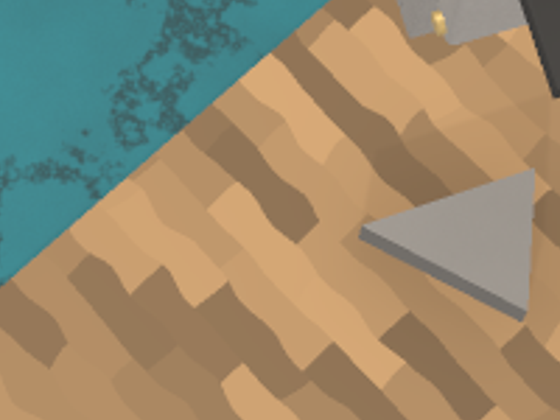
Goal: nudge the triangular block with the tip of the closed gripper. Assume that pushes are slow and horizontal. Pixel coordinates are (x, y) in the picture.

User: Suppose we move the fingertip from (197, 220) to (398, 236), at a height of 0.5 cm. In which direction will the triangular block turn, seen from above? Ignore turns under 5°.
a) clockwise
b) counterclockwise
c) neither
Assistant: c

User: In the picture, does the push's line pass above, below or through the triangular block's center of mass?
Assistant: Through it

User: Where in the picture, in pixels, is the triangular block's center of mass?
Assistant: (472, 240)

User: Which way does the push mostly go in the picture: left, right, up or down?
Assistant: right
